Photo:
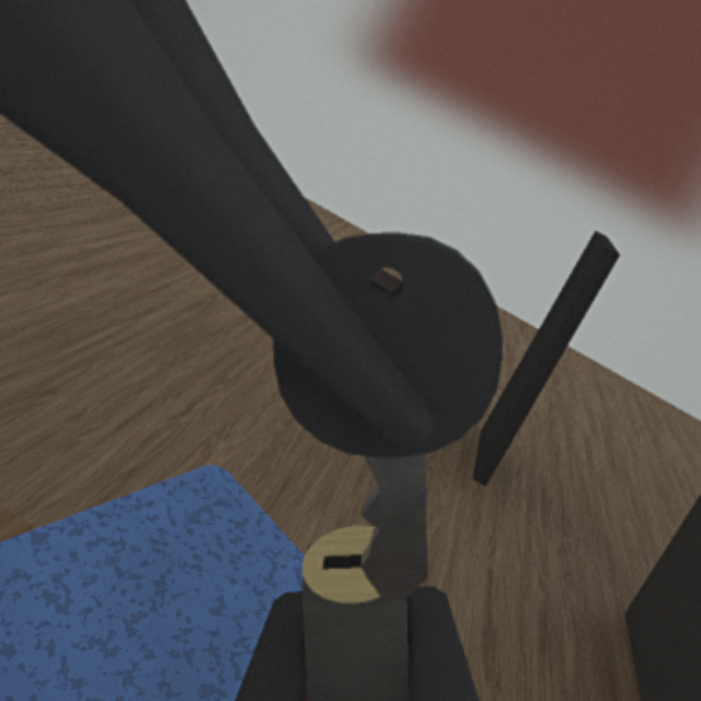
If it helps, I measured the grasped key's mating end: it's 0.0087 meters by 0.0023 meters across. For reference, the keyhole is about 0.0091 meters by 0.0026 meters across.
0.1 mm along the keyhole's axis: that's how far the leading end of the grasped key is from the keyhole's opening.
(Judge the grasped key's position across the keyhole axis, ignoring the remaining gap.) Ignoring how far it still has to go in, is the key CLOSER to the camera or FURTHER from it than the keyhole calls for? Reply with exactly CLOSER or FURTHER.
CLOSER

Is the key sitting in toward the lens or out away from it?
in

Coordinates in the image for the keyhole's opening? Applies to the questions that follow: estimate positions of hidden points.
[355, 561]

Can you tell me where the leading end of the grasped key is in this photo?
[394, 593]

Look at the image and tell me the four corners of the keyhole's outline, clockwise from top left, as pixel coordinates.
[323, 556], [388, 553], [388, 567], [322, 569]

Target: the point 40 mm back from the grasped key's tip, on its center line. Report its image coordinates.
[387, 296]

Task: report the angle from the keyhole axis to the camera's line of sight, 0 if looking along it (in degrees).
52°

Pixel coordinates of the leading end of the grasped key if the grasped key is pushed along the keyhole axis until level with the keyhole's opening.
[394, 594]

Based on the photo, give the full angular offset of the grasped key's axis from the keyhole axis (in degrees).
0°
